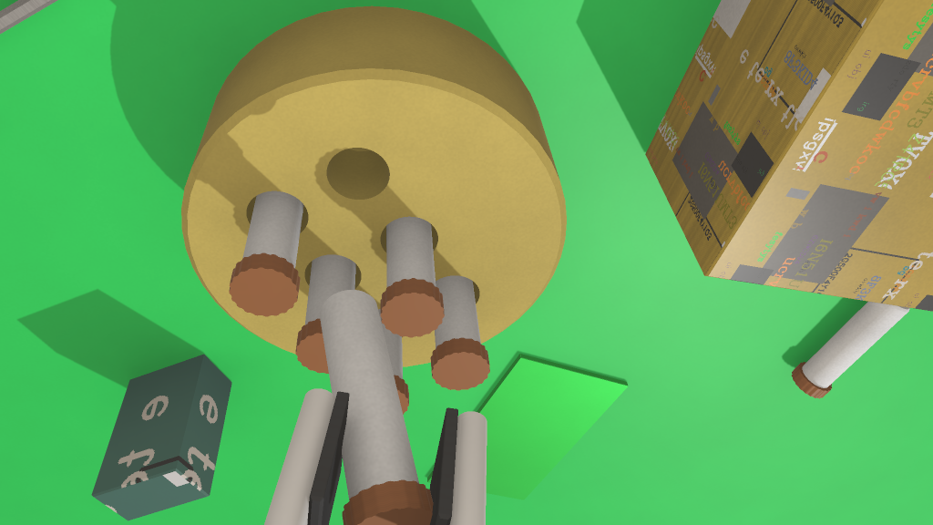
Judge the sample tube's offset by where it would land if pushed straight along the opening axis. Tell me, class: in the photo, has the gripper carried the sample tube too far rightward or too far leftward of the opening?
It has carried it too far leftward.

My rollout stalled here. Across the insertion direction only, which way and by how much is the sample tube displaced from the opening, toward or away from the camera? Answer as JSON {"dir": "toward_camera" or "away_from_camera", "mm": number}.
{"dir": "away_from_camera", "mm": 7.4}

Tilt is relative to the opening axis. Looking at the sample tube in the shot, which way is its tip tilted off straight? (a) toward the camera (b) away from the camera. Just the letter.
a

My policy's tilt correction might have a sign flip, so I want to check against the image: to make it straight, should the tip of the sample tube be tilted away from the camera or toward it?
The tip should be tilted away from the camera.

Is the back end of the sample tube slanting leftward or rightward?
It slants rightward.

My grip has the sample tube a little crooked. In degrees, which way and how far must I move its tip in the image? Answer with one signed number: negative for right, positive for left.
-10.3°

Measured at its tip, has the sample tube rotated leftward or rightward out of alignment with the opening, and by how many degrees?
Leftward, 10.3°
